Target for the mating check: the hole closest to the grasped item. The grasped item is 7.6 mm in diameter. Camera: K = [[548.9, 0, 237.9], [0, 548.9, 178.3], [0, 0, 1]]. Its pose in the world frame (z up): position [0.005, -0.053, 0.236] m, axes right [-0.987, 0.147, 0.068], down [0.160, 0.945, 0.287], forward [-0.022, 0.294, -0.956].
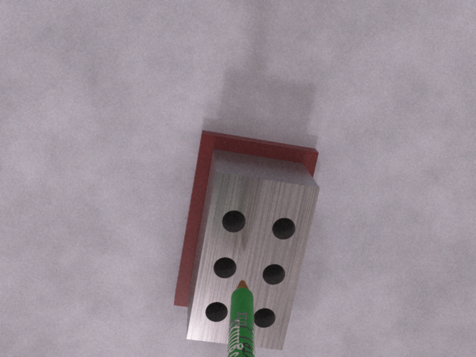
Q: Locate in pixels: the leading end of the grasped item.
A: (242, 278)
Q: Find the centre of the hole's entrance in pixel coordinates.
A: (224, 267)
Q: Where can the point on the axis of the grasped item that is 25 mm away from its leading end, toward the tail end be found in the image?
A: (242, 308)
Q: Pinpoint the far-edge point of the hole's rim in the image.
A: (226, 278)
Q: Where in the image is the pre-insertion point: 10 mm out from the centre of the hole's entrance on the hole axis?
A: (226, 279)
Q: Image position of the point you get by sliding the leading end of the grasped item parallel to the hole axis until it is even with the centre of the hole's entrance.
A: (240, 267)
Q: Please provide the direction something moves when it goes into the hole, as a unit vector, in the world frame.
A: [0.00, 0.00, -1.00]
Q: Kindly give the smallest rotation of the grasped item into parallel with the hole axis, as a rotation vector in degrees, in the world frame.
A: [-5, -4, 0]
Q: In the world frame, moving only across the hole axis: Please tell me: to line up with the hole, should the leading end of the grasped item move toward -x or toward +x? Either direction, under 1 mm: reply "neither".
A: +x
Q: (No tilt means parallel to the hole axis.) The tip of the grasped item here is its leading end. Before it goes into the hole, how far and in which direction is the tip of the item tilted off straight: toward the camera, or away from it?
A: 5.0° away from the camera
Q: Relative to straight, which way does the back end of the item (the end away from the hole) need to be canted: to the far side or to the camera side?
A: Far side
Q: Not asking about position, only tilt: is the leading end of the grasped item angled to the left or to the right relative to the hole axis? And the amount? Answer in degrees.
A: Right, 4.2 degrees
